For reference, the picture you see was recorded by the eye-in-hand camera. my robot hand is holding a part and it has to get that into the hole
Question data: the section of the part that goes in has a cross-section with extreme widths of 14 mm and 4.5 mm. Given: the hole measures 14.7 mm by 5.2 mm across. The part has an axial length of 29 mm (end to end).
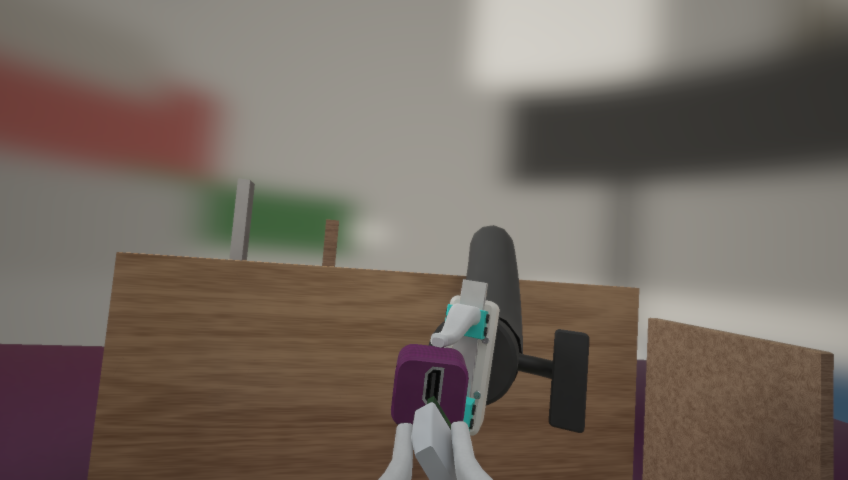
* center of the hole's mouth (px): (432, 387)
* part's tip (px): (438, 414)
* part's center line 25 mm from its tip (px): (436, 461)
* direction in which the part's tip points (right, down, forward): [0.07, -0.07, 0.99]
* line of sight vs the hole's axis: 25°
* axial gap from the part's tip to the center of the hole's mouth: 14.5 mm
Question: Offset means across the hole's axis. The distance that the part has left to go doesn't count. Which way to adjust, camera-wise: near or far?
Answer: Near.
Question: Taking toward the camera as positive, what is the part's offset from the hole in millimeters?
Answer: -3.6 mm
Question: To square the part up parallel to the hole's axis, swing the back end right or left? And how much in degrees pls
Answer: right, 4°
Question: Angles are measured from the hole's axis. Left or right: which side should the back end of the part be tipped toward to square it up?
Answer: Right
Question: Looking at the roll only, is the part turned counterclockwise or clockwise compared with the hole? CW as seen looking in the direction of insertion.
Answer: counterclockwise
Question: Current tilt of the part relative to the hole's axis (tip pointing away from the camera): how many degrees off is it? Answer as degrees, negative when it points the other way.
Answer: -1
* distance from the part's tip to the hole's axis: 3.9 mm
